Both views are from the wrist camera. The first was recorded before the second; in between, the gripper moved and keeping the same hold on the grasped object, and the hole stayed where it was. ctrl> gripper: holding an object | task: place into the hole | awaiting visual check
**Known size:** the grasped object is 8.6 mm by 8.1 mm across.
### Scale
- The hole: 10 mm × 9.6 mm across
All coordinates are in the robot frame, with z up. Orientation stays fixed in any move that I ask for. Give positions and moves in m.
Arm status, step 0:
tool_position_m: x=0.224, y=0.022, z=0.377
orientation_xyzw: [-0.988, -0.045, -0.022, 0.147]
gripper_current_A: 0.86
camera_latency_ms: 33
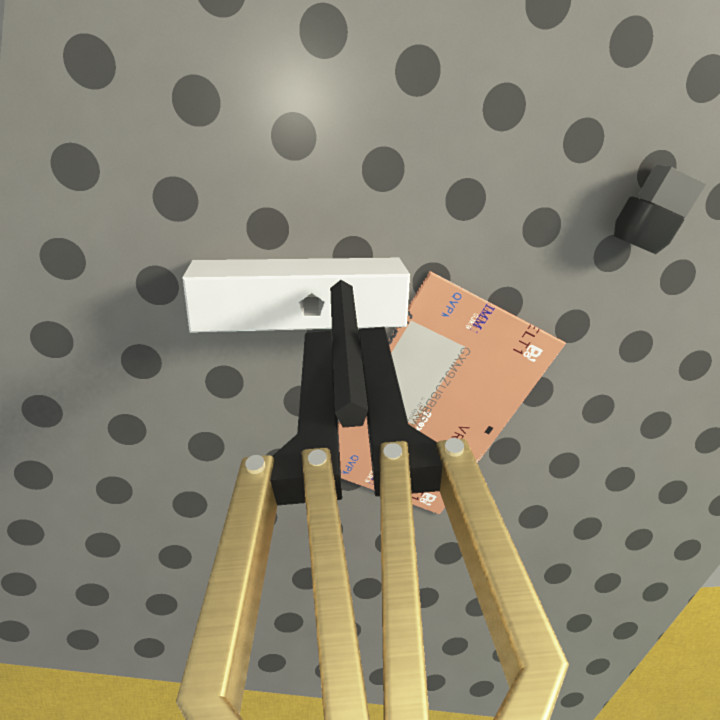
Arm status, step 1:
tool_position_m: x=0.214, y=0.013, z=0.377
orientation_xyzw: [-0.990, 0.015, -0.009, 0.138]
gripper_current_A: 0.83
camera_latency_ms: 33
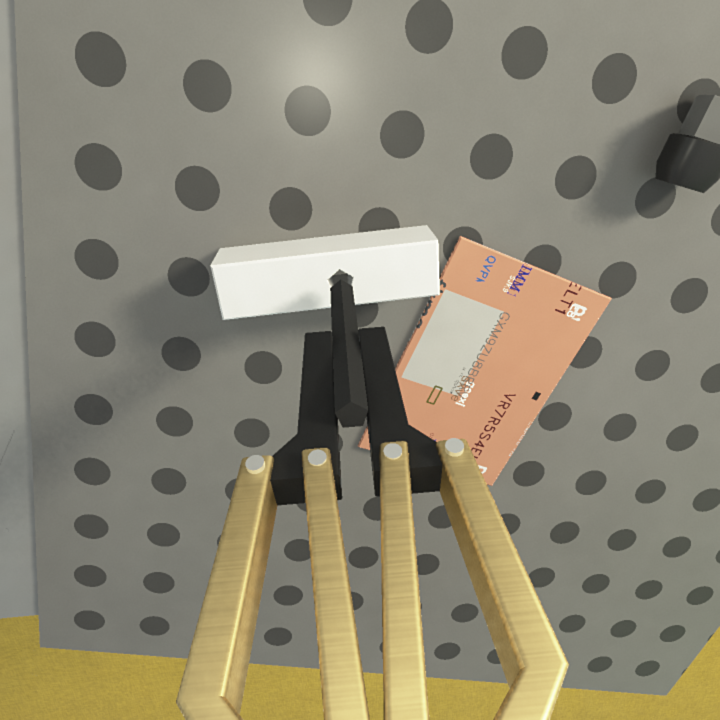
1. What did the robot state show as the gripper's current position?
x=0.214, y=0.013, z=0.377

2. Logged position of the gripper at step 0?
x=0.224, y=0.022, z=0.377

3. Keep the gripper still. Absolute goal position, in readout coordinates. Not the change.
x=0.214, y=0.013, z=0.377
